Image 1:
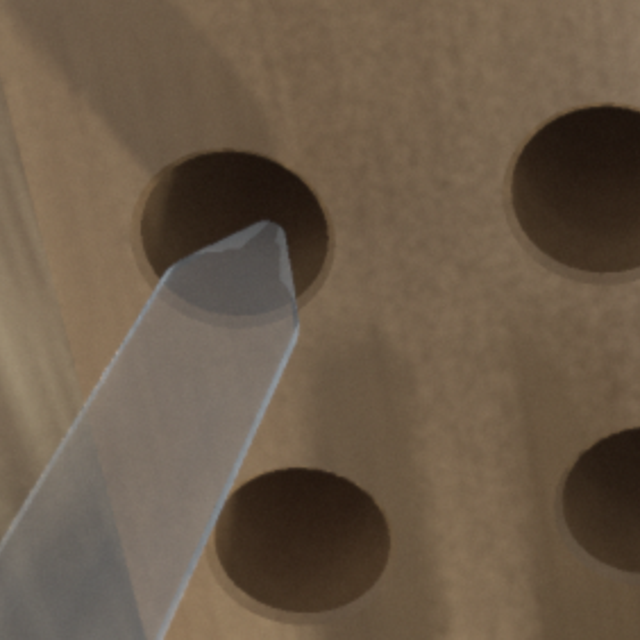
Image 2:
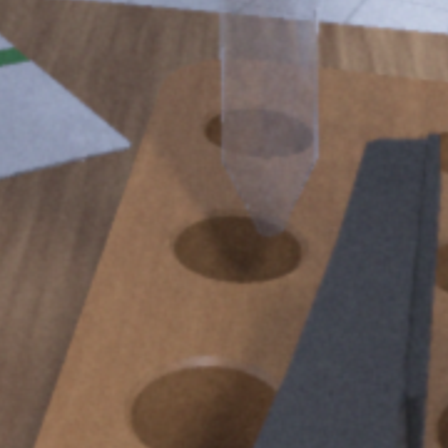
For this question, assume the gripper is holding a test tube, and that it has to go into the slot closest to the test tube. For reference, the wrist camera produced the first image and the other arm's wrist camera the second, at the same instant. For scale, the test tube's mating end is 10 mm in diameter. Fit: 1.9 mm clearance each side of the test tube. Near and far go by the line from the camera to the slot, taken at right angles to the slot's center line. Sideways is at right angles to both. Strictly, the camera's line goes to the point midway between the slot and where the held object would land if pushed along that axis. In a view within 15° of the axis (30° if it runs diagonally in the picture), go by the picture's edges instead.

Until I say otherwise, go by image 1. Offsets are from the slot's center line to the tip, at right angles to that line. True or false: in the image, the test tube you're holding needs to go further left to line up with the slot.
True
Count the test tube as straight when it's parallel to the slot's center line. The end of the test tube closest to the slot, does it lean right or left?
It leans right.
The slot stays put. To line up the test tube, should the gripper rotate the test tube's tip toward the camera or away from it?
Rotate the tip 4° away from the camera.
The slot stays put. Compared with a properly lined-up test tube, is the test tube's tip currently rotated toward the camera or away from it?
The tip is rotated 4° toward the camera.
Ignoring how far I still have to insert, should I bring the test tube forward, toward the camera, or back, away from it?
I should bring it back.
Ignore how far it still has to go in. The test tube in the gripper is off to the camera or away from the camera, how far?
To the camera, 2.3 mm.
